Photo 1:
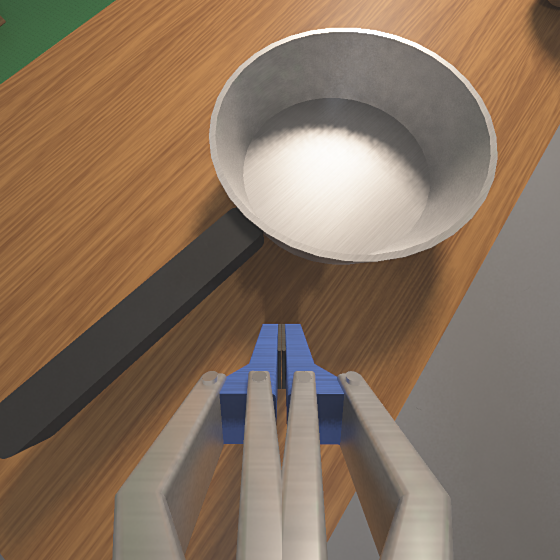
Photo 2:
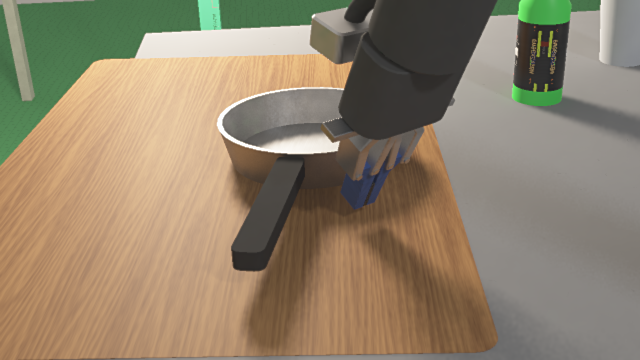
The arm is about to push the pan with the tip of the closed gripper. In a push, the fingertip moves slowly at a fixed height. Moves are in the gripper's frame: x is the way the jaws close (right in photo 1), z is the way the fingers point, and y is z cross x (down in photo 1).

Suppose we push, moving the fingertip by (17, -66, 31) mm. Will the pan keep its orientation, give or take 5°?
Yes.
